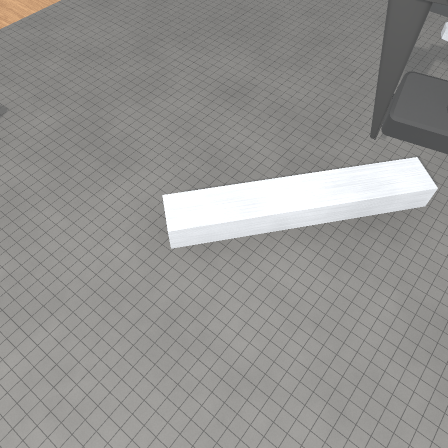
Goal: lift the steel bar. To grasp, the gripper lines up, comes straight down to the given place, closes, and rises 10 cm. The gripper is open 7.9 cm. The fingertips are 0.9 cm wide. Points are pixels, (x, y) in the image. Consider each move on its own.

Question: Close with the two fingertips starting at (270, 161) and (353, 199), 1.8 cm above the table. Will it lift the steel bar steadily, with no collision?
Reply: No

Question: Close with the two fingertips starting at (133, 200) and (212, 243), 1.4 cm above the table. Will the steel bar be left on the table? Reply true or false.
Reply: true

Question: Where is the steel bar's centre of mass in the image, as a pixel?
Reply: (299, 200)
